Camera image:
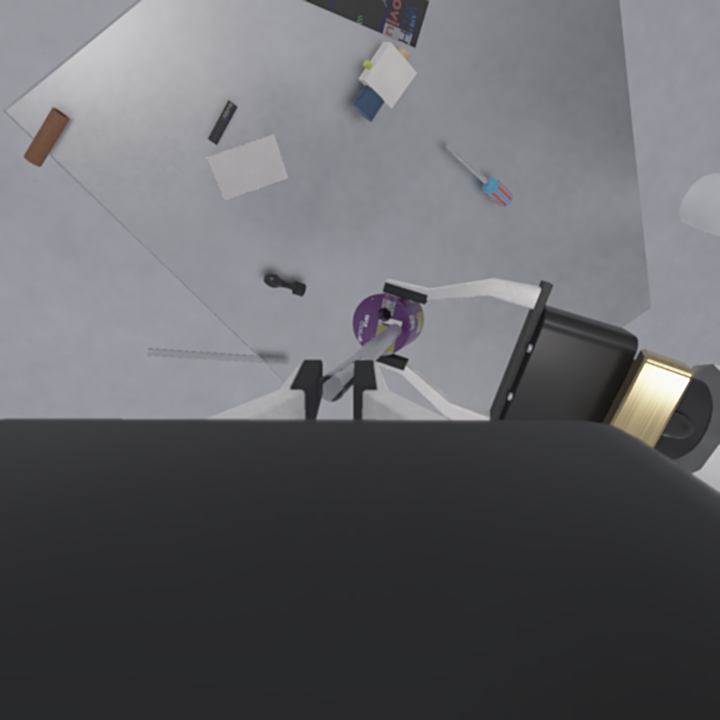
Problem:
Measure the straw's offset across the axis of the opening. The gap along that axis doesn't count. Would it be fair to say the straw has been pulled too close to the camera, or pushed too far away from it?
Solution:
pulled
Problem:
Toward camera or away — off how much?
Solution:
5 mm toward the camera.
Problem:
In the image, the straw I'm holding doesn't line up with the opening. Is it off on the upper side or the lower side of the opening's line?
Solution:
lower
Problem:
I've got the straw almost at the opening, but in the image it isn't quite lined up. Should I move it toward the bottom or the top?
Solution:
top
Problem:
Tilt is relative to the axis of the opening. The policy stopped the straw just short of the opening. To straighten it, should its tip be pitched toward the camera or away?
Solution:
Its tip should be pitched toward the camera.
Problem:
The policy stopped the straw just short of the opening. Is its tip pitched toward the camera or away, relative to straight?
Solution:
Its tip is pitched away from the camera.
